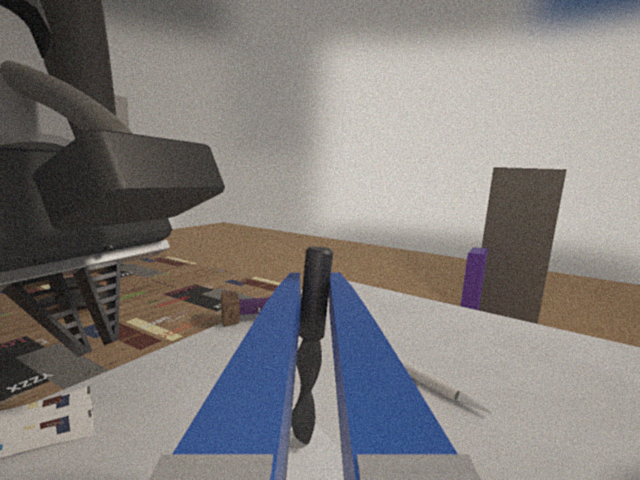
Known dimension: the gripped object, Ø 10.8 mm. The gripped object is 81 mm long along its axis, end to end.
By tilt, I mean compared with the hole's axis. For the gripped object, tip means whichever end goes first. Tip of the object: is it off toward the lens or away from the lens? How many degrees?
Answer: Toward the lens, 3.0°
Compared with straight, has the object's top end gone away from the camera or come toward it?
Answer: Away
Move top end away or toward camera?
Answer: toward
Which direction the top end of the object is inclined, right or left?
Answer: It is inclined to the right.
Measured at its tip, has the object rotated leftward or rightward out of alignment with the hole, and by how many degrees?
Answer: Leftward, 3.0°
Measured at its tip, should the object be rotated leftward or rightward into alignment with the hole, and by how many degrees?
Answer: Rightward, 3.0°
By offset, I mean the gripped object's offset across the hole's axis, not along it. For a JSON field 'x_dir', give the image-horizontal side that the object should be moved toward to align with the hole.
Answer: left
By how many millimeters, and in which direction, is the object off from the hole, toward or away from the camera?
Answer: 3.7 mm toward the camera
